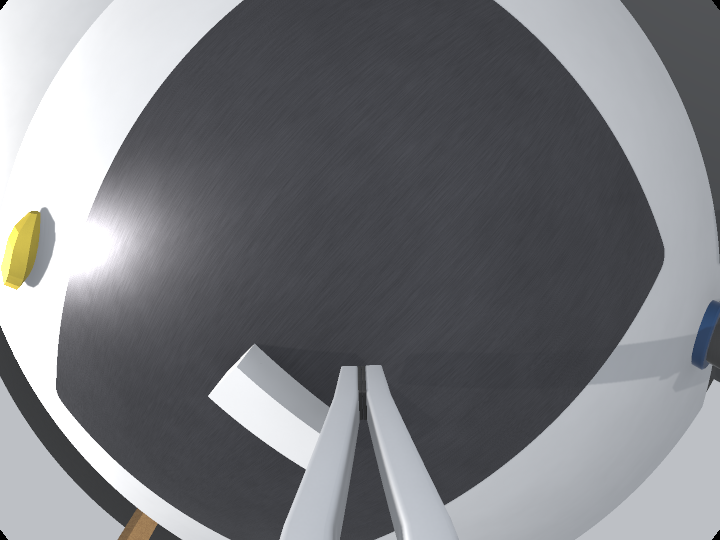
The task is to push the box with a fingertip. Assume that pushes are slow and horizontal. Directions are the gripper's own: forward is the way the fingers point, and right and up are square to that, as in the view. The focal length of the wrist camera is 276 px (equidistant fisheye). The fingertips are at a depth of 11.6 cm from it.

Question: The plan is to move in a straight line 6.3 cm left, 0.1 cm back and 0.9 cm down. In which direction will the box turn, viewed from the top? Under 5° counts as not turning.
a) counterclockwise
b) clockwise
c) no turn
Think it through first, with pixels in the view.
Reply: The push goes from [361, 380] to [233, 391].
In the view, it goes mostly left.
The center of mass is at [280, 411].
The push's line passes above the center of mass.
Pushing left, above the center of mass, turns it counterclockwise.
Answer: a

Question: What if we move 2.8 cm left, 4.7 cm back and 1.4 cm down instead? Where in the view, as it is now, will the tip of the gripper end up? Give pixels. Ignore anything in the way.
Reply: [286, 487]

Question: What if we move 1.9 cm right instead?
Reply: [403, 378]

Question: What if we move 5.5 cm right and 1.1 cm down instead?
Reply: [474, 386]
